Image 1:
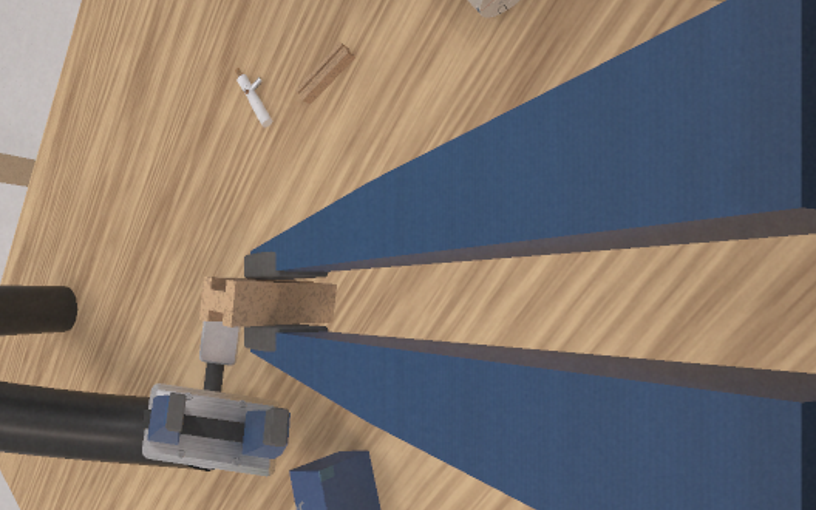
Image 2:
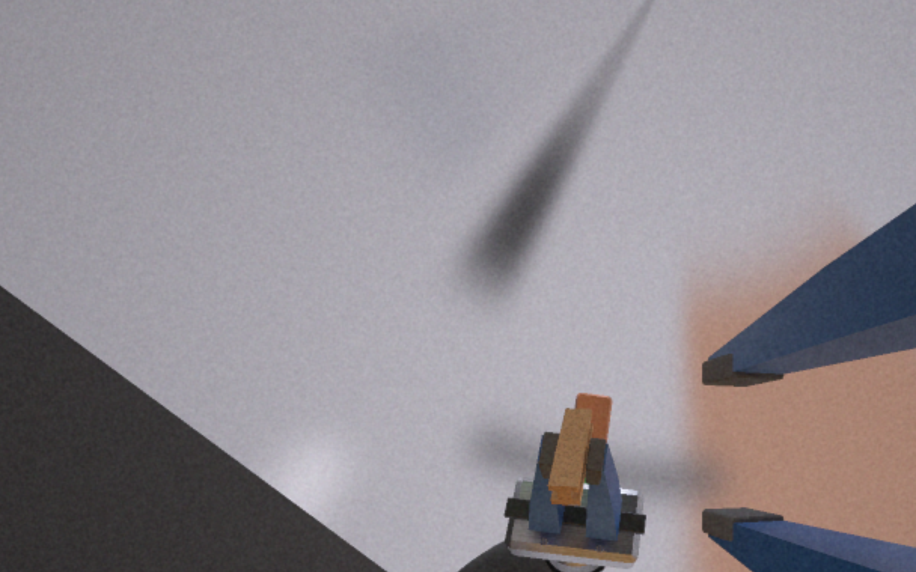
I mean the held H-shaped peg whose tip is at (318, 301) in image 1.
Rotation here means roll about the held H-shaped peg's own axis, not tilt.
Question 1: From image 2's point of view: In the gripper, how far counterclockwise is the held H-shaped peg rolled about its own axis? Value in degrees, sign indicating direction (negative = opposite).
+7.7
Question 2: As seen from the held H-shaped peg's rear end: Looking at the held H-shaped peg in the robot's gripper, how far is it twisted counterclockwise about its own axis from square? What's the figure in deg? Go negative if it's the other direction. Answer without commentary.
-7.7
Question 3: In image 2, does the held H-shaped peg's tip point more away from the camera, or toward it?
Toward
